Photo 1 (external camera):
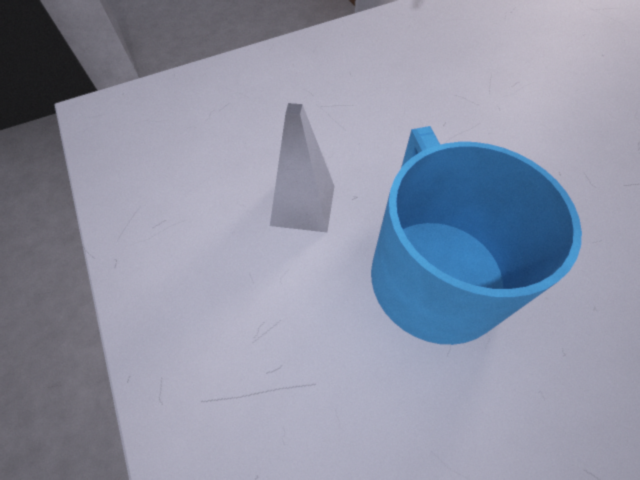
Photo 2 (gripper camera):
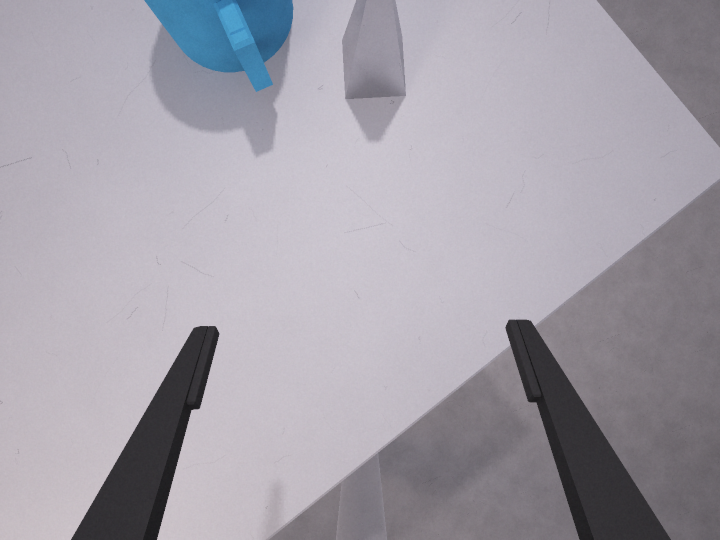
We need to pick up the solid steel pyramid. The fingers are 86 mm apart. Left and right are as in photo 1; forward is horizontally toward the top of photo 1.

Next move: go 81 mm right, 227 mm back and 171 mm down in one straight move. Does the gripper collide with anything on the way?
Yes.
